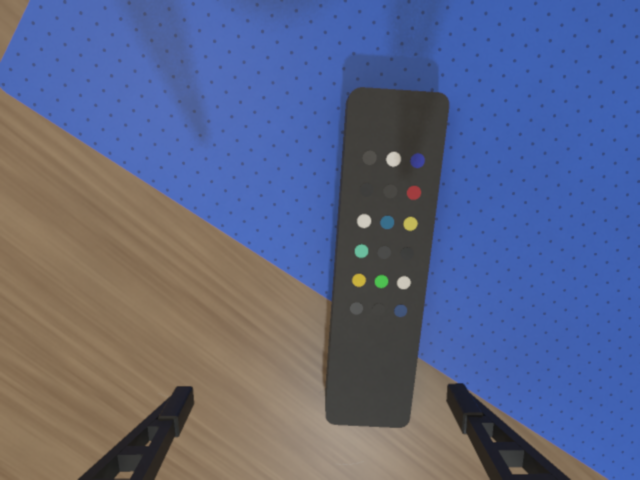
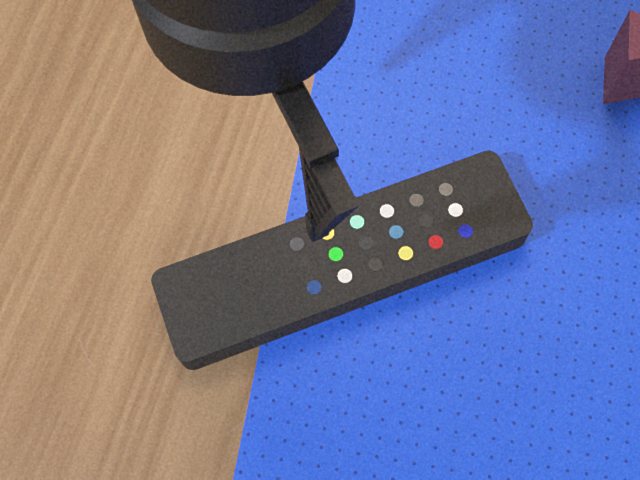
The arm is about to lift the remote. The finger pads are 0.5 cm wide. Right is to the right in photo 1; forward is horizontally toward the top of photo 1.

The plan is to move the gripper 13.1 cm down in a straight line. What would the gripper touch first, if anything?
The remote
